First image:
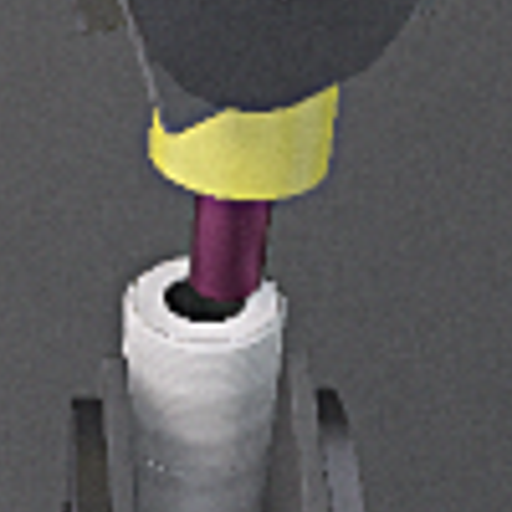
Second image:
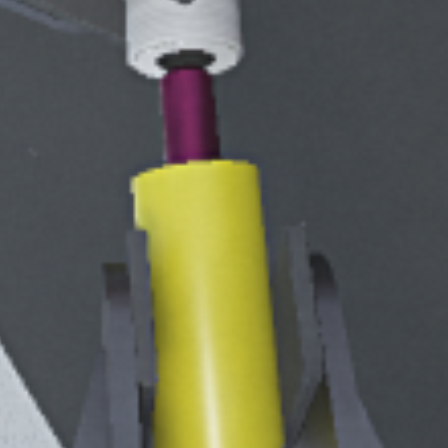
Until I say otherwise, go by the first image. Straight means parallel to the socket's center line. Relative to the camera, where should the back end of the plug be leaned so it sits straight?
Toward the camera
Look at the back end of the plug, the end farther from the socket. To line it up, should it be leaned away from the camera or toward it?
Toward it
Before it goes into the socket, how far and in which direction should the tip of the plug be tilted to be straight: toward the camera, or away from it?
4° away from the camera
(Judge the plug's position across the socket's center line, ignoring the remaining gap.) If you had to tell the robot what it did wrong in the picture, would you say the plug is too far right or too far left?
I'd say it's too far right.
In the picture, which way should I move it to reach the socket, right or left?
left
